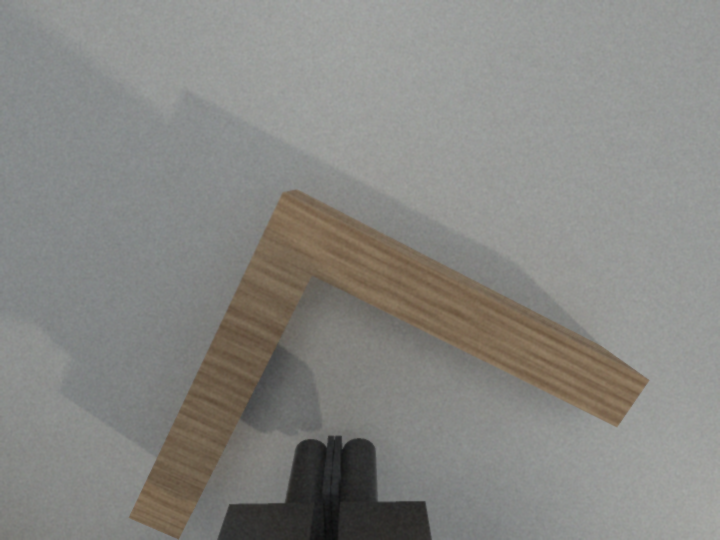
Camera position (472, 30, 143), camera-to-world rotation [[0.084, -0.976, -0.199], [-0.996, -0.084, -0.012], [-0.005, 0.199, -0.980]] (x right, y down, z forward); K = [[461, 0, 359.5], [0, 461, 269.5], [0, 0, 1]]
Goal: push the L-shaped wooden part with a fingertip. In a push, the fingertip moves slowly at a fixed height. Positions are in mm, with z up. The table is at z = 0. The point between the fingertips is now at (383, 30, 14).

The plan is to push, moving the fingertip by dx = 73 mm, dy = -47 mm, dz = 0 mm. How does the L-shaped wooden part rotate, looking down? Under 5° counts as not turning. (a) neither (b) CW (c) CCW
c

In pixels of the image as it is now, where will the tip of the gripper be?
(522, 249)

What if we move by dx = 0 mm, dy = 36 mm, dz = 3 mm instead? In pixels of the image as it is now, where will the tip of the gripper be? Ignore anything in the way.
(218, 461)

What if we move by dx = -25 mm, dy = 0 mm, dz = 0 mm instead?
(330, 535)

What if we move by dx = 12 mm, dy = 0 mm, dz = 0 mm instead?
(339, 430)

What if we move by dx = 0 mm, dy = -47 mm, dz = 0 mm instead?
(486, 477)

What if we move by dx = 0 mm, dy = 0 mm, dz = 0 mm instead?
(336, 466)
